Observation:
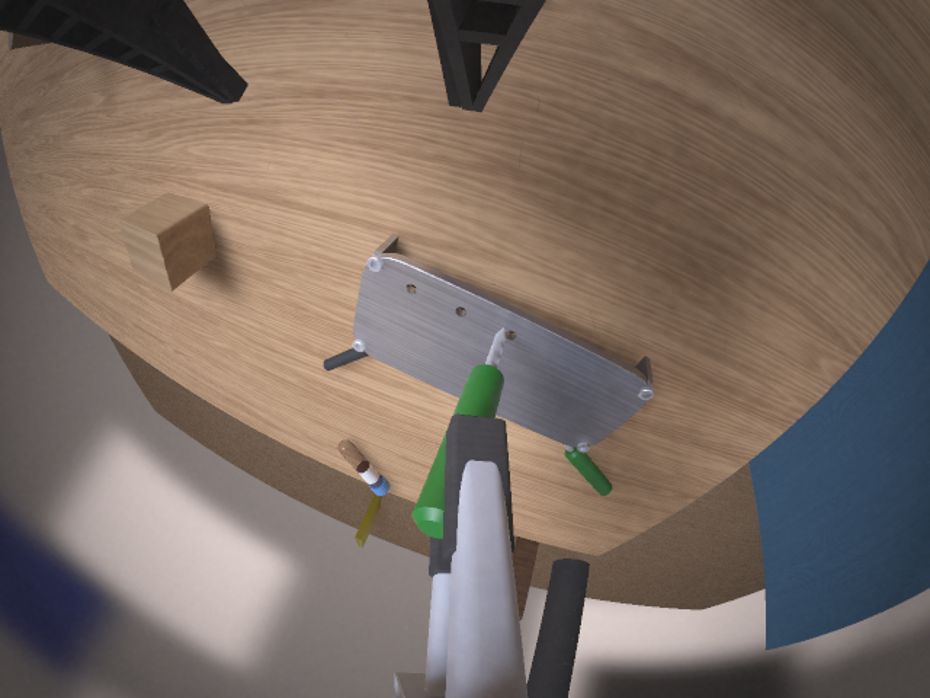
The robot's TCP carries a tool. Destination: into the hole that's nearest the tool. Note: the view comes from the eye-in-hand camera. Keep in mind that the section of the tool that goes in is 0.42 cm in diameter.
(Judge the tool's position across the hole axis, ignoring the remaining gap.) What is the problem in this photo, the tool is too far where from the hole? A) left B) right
A

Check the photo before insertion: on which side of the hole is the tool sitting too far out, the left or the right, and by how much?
The left, 3.5 mm

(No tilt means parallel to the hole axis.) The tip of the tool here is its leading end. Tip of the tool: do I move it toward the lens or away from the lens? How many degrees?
Toward the lens, 10°

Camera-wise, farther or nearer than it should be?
Nearer
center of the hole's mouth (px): (510, 335)
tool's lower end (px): (503, 328)
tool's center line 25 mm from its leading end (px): (492, 363)
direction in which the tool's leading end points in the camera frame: [0.24, -0.51, 0.82]
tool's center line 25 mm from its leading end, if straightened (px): (489, 372)
